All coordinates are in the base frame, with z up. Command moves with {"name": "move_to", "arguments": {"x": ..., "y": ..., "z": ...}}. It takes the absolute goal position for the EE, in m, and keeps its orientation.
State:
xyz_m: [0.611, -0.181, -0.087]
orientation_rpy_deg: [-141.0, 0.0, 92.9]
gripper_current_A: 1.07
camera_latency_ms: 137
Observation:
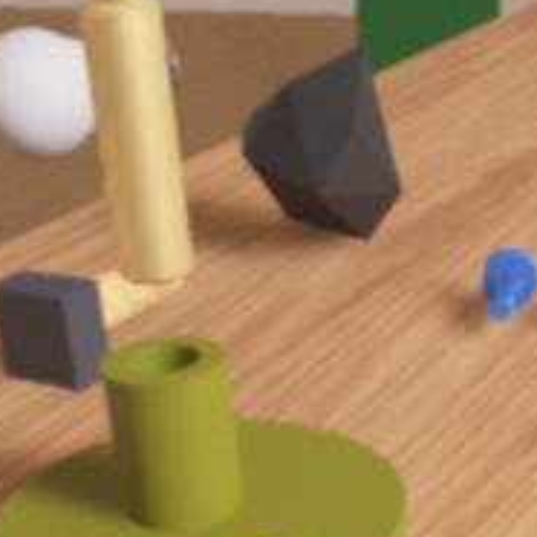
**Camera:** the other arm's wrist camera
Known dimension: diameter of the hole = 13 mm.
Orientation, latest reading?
[-141.0, 0.0, 92.9]
